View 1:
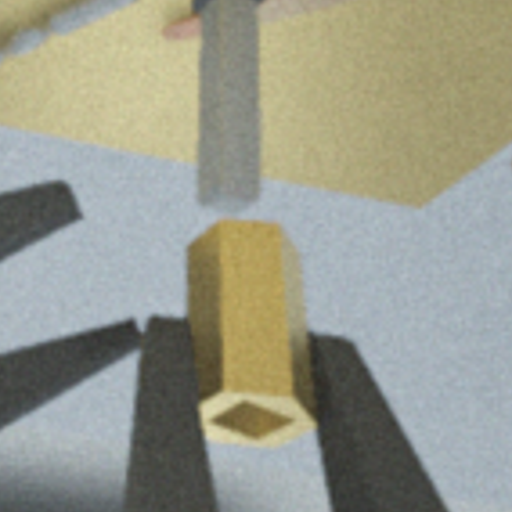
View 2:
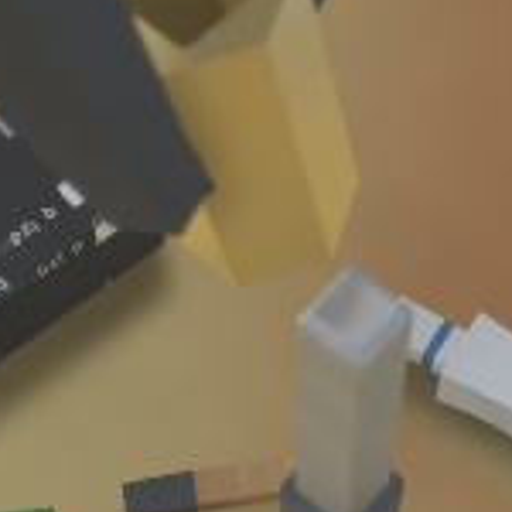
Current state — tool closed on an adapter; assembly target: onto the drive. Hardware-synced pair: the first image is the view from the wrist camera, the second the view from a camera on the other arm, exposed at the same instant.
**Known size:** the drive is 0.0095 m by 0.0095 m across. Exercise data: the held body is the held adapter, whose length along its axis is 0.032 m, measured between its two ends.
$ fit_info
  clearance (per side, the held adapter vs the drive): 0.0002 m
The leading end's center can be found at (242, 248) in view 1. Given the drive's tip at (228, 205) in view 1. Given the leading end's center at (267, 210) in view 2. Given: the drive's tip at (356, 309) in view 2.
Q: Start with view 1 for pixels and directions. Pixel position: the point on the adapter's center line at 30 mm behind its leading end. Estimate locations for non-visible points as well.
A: (249, 405)
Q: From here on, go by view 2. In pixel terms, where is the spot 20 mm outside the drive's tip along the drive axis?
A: (364, 210)
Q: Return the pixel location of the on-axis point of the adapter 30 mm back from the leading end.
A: (197, 9)
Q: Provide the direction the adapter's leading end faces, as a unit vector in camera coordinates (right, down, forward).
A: [0.18, 0.54, 0.82]
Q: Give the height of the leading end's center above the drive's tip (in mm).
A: 13.5 mm
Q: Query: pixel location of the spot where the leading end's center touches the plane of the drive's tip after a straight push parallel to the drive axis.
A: (268, 276)
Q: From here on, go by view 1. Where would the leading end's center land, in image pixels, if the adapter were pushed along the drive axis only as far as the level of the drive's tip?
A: (242, 180)
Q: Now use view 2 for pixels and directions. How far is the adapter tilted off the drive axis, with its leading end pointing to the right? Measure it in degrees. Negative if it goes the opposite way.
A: 11
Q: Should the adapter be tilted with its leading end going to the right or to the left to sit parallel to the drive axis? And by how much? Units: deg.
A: left, 11°
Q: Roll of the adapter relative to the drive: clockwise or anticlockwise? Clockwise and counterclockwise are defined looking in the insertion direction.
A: clockwise
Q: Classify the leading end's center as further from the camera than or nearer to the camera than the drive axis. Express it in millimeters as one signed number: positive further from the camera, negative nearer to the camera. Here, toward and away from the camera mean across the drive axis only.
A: 3.8
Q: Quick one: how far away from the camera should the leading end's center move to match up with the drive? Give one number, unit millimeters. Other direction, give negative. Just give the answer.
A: -3.8
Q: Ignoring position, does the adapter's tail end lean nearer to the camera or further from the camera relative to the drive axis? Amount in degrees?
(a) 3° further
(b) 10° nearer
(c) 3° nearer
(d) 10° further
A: a
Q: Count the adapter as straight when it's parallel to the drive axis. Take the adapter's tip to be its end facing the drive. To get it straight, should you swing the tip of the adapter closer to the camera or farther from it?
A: farther
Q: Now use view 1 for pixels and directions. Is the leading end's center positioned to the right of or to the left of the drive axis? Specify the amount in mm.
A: right, 2.5 mm
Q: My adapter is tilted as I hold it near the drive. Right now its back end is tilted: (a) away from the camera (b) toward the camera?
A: b
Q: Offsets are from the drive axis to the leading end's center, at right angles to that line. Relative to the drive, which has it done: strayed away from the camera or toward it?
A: toward
